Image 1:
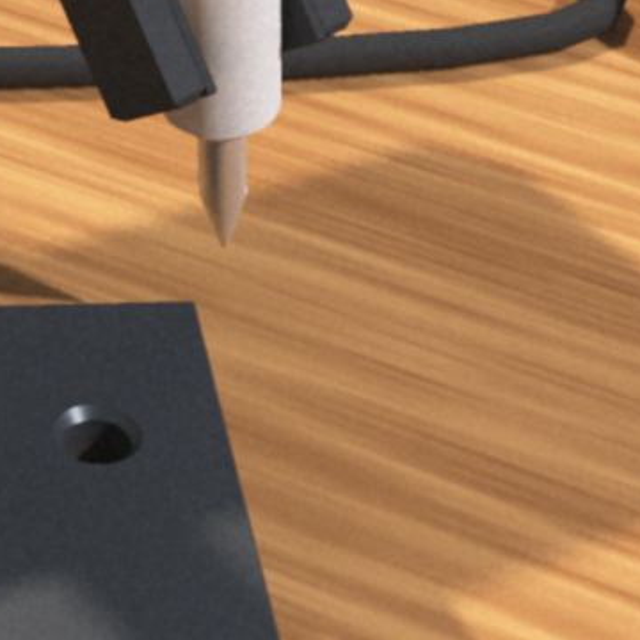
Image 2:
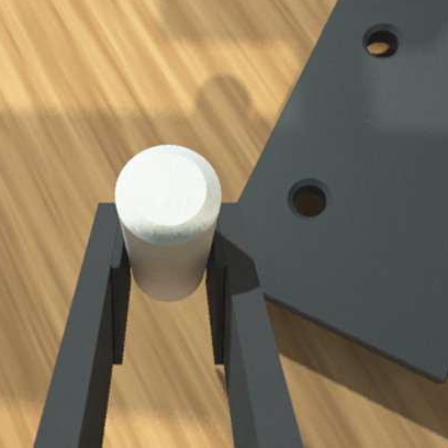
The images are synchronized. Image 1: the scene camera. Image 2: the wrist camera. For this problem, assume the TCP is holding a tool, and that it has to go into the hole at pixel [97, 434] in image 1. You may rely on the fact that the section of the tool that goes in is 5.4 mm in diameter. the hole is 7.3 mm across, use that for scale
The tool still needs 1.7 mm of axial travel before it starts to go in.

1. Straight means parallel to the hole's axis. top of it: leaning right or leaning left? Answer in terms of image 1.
left
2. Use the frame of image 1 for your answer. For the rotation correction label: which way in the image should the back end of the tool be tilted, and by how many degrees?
Right, 6°
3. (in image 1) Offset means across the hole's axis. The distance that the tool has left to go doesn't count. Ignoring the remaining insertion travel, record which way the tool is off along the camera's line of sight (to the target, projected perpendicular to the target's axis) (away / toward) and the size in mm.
Away, 33.7 mm
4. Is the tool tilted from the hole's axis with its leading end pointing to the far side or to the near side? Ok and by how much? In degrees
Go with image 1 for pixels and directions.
Far side, 6 degrees
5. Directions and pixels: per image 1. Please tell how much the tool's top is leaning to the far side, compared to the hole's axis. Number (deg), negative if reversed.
-6
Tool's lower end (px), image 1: [224, 245]
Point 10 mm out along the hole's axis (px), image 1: [103, 360]
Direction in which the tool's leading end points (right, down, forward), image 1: [0.07, 0.77, 0.64]
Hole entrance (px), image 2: [309, 199]
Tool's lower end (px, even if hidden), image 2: [168, 287]
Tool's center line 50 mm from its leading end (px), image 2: [168, 220]
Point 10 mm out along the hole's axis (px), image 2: [311, 184]
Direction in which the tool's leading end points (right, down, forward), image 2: [0.00, 0.37, 0.93]
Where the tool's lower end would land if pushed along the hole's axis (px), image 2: [169, 289]
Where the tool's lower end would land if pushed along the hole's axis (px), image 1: [222, 257]
